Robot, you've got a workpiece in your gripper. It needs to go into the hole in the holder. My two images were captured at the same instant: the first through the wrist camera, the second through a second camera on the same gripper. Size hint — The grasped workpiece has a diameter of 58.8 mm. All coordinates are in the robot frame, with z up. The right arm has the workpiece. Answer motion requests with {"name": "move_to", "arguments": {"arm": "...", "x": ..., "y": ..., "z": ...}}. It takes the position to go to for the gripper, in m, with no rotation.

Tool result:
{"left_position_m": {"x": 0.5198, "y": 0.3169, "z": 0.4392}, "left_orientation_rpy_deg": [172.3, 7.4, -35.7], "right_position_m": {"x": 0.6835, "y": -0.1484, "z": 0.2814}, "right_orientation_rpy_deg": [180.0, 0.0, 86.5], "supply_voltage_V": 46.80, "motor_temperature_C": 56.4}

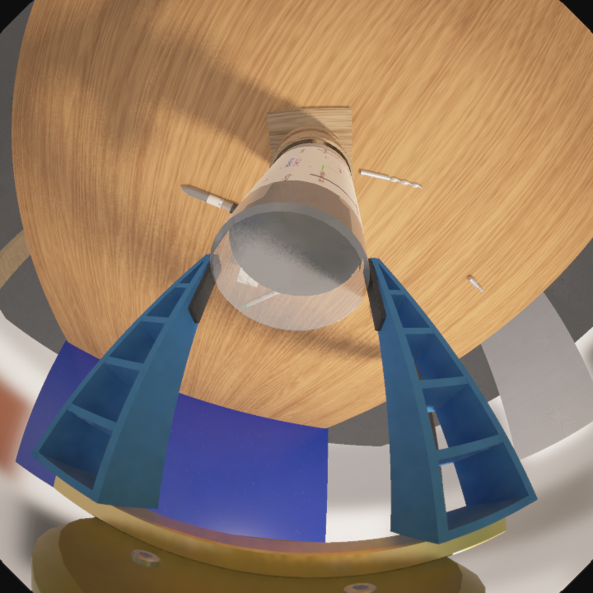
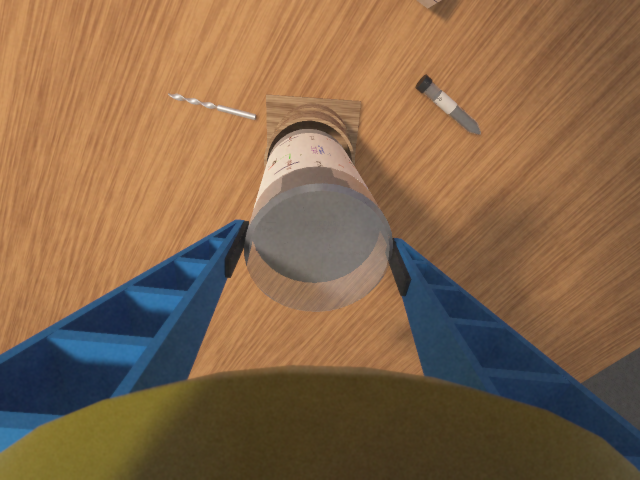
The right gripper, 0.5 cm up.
{"name": "move_to", "arguments": {"arm": "right", "x": 0.6835, "y": -0.1484, "z": 0.2864}}
